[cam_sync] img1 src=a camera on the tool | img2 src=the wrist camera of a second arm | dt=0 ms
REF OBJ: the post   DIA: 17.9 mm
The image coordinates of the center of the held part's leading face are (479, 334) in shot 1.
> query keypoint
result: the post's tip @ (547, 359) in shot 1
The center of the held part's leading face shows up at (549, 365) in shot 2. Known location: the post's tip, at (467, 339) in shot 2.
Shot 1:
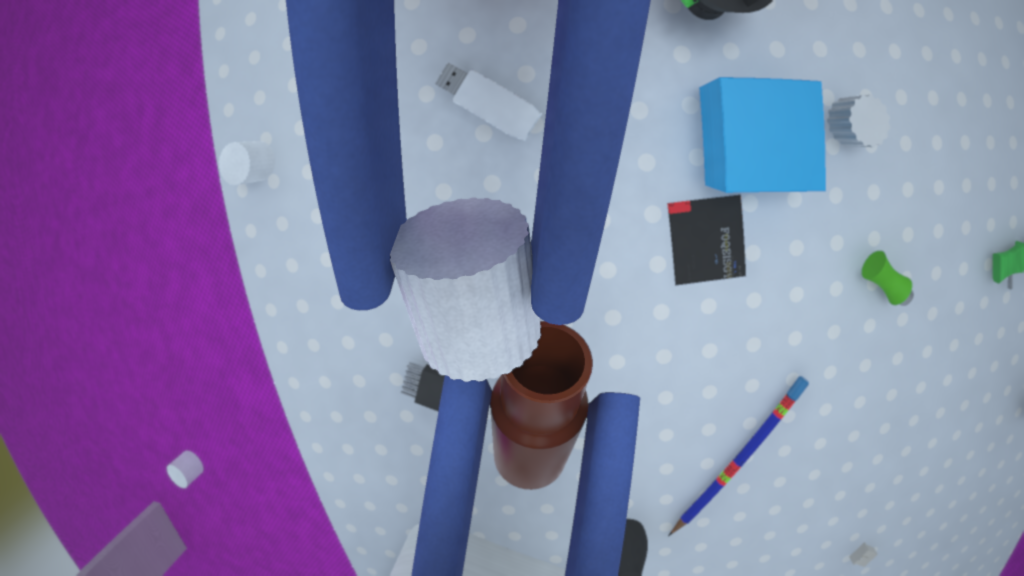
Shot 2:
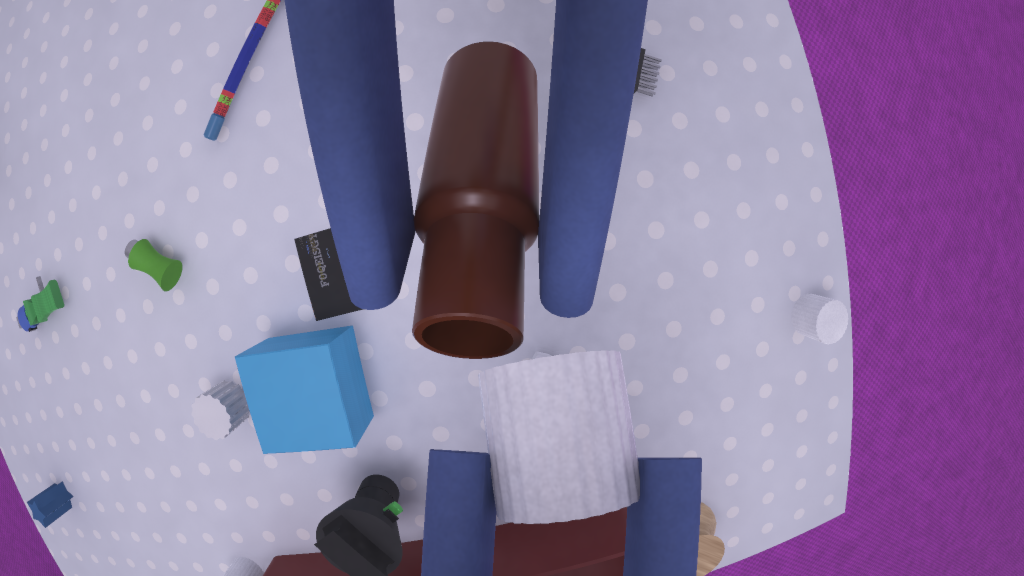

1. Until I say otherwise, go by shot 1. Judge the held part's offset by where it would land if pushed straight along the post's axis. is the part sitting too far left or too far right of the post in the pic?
too far left

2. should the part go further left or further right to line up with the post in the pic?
further right

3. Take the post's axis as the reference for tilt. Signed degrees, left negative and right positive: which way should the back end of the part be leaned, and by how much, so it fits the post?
+8°

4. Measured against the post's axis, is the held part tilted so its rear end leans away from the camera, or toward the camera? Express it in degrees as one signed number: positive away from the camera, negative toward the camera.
14

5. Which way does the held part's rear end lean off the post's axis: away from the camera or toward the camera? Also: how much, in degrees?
away, 14°

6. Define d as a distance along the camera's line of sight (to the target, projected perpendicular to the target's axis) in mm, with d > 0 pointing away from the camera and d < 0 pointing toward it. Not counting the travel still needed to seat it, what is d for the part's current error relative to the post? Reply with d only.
3

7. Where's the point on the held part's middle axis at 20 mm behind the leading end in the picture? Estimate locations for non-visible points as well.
(460, 248)

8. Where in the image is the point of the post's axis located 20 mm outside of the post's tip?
(556, 301)

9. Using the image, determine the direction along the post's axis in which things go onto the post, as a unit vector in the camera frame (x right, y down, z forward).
[-0.01, 0.59, 0.80]

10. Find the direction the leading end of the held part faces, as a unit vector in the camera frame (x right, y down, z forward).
[0.12, 0.77, 0.63]

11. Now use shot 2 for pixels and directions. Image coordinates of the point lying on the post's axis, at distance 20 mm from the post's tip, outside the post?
(459, 464)

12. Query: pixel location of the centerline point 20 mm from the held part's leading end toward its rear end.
(567, 488)

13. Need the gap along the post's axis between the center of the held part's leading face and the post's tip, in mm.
3 mm

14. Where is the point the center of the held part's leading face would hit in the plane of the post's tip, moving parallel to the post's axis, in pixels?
(549, 346)

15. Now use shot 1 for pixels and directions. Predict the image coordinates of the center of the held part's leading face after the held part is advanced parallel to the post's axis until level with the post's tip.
(480, 342)
